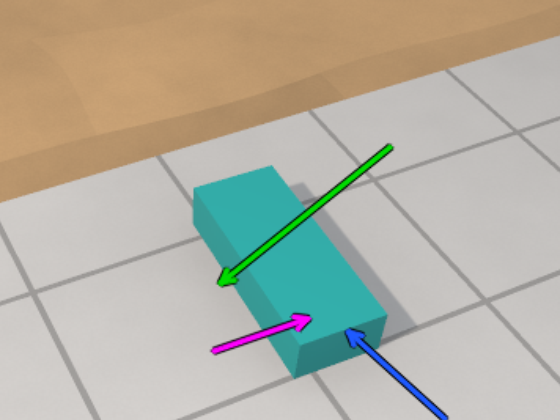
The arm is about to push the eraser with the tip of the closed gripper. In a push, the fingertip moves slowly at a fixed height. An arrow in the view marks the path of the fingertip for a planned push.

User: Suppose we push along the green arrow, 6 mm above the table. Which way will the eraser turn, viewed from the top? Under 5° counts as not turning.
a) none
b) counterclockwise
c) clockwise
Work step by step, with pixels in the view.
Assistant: The push goes from (390, 147) to (221, 282).
In the view, it goes mostly left.
The center of mass is at (282, 265).
The push's line passes above the center of mass.
Pushing left, above the center of mass, turns it counterclockwise.
Answer: b
